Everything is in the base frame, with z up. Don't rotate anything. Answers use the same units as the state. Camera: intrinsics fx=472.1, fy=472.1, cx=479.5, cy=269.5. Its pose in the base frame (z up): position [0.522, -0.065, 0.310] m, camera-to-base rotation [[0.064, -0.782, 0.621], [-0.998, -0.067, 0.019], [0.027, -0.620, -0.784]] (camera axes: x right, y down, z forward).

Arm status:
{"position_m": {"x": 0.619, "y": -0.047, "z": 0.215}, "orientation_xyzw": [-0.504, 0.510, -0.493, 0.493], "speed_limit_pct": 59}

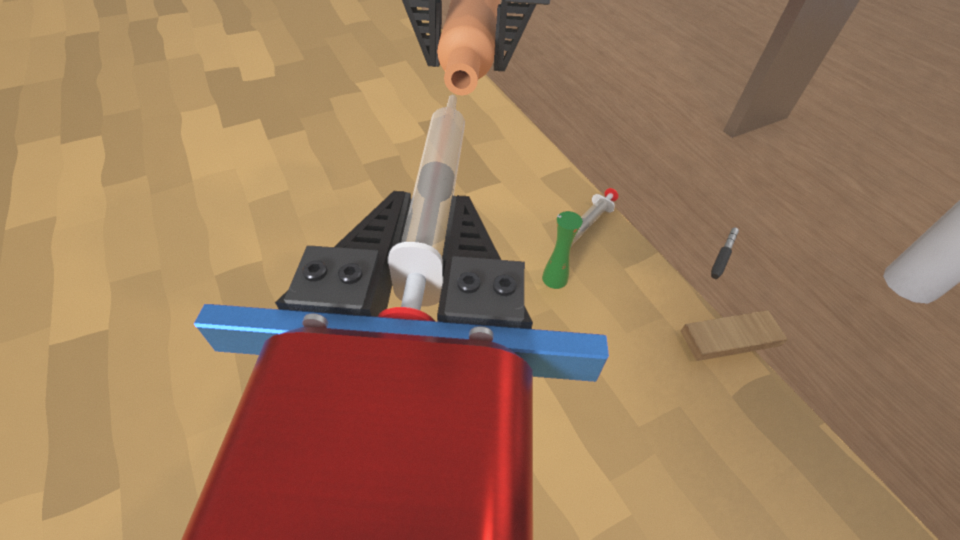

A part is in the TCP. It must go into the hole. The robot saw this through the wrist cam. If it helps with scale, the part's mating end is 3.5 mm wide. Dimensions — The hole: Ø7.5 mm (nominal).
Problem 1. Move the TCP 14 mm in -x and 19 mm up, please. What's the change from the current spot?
{"x": -0.014, "y": 0.000, "z": 0.019}
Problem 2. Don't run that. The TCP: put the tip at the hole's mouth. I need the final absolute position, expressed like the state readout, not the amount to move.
{"x": 0.633, "y": -0.049, "z": 0.215}
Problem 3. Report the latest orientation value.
[-0.504, 0.510, -0.493, 0.493]
